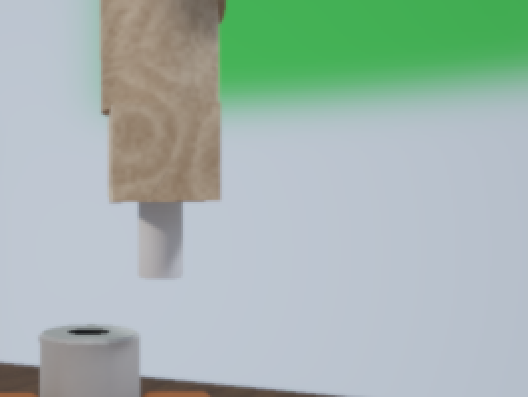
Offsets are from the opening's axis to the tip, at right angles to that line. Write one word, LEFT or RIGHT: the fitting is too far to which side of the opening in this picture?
RIGHT

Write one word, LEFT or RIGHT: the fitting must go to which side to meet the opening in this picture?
LEFT

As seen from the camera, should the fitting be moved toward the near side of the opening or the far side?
far

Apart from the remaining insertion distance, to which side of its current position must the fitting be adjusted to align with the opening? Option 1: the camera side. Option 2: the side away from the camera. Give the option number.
2

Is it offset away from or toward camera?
Toward
